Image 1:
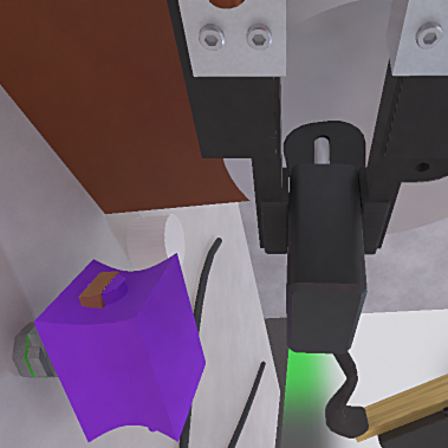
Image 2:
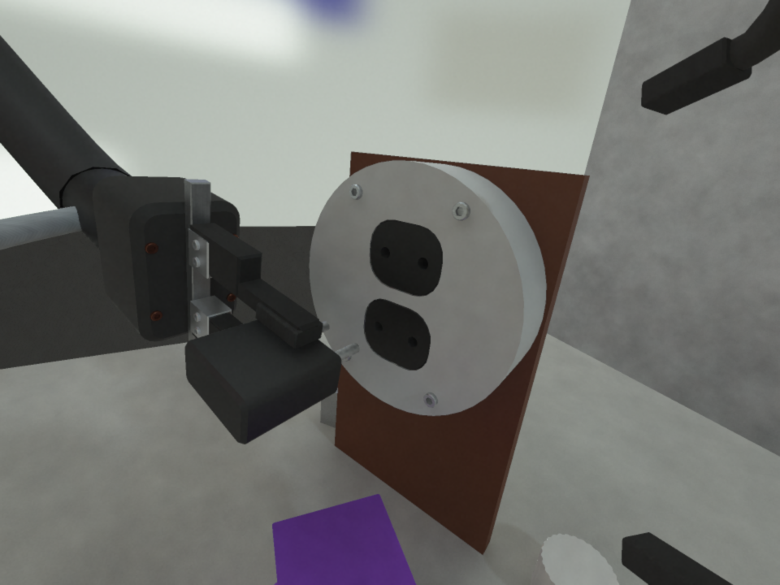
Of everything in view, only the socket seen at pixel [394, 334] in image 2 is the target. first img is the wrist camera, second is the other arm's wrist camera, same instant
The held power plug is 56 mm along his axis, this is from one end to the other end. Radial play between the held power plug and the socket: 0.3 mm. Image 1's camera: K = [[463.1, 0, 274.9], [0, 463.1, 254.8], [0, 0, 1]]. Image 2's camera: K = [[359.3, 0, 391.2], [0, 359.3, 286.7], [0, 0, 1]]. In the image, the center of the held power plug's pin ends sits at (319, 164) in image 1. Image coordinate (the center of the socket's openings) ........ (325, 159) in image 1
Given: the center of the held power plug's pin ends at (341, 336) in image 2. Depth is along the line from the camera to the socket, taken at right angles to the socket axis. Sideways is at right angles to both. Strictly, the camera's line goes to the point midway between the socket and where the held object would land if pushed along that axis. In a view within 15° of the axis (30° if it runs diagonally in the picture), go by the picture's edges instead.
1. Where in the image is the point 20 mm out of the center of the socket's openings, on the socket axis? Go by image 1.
(327, 202)

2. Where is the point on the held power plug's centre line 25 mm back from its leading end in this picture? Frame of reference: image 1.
(320, 227)

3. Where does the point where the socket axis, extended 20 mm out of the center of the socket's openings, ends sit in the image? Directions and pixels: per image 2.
(364, 350)

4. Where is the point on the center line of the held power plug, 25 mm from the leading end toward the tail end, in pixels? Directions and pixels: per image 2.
(292, 356)

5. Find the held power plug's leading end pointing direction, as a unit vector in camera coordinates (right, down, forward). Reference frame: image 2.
[0.64, -0.22, 0.74]

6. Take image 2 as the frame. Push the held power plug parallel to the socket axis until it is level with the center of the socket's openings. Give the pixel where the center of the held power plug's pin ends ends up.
(367, 324)

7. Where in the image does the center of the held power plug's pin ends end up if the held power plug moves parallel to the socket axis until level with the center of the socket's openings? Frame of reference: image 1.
(318, 126)

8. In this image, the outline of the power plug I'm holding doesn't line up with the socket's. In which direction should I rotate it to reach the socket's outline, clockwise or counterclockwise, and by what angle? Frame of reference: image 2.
Counterclockwise, 8°.

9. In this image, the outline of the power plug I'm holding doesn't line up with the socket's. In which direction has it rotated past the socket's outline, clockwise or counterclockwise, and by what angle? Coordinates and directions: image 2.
Clockwise, 8°.

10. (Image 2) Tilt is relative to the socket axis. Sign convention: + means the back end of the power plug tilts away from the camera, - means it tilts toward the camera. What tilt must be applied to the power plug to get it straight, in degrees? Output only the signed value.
-2

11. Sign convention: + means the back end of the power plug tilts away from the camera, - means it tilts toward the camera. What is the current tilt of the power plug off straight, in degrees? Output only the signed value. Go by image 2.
+2

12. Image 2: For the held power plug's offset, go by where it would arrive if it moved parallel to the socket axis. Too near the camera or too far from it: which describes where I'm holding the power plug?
Too far from it.

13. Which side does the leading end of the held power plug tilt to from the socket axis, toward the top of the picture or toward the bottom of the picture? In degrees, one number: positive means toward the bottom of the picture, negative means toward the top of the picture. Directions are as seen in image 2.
1
